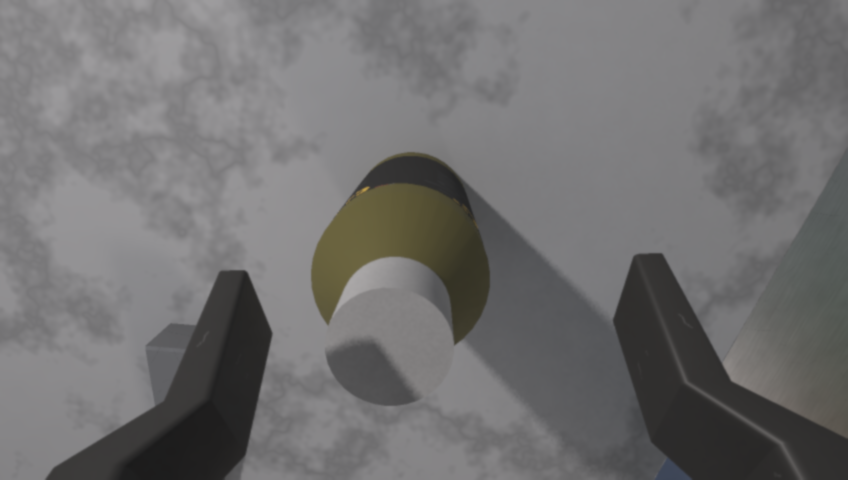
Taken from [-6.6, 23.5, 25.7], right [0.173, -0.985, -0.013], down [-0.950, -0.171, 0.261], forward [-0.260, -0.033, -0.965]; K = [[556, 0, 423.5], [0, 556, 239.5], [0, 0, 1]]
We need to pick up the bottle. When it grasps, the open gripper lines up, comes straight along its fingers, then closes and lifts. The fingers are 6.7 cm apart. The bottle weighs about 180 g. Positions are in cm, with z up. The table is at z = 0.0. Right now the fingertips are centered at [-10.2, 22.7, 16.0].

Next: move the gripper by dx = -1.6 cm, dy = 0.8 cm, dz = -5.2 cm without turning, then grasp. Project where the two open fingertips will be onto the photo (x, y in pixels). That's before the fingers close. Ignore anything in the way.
[281, 283] and [517, 273]

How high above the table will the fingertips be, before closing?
10.8 cm

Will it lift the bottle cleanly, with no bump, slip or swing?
Yes
